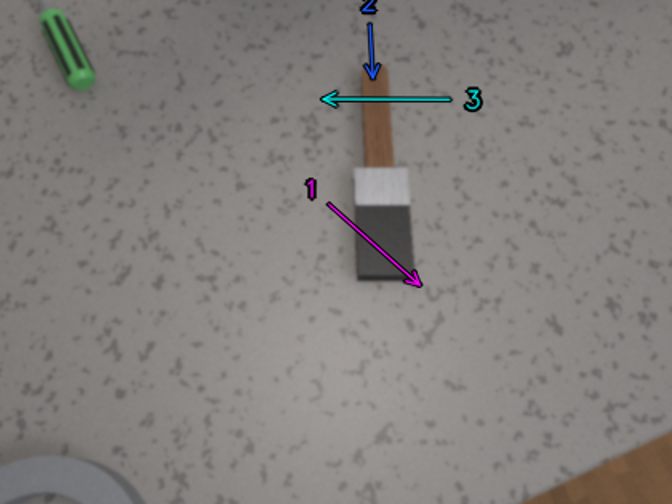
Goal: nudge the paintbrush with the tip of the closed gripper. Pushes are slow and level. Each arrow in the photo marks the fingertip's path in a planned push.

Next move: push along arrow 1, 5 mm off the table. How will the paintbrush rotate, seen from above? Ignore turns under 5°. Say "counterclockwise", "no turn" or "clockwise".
counterclockwise
